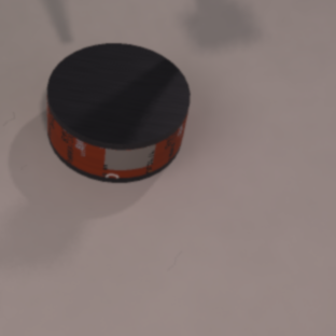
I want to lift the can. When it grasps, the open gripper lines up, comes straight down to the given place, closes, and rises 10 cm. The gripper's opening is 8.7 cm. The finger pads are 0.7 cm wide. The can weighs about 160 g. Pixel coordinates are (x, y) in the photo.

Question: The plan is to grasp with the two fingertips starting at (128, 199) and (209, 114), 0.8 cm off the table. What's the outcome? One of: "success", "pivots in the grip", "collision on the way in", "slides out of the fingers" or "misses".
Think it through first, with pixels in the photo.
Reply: Way in: clear.
The fingers overlap it by 2.7 cm from their tips.
They meet a corner or a slope.
That's too steep for friction to hold.
Answer: slides out of the fingers
